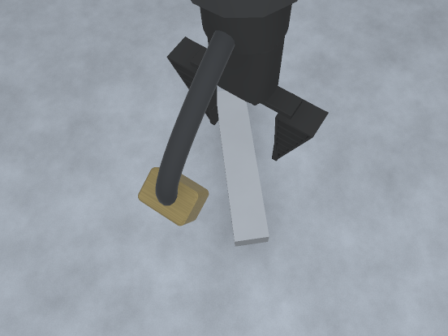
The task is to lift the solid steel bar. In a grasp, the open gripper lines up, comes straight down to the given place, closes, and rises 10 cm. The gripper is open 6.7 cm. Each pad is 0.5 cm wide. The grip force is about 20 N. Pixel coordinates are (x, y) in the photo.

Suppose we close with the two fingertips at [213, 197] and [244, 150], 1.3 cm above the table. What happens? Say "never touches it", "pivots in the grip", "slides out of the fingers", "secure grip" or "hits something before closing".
hits something before closing
